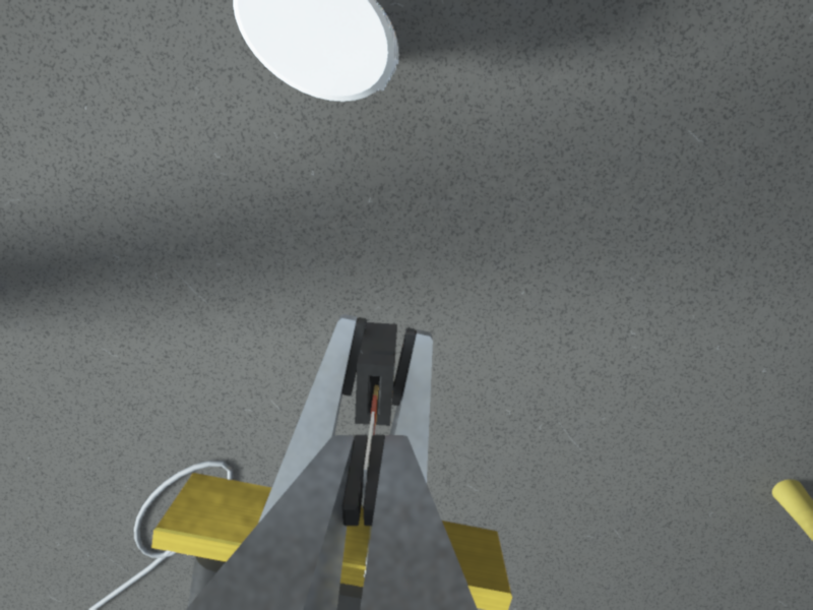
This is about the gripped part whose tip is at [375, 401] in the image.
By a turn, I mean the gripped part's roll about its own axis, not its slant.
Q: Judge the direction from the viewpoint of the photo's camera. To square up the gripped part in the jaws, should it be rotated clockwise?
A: no
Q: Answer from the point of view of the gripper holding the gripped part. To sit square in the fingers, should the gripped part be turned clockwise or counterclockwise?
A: counterclockwise
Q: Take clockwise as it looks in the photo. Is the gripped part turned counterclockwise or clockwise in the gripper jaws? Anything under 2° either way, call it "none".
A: clockwise
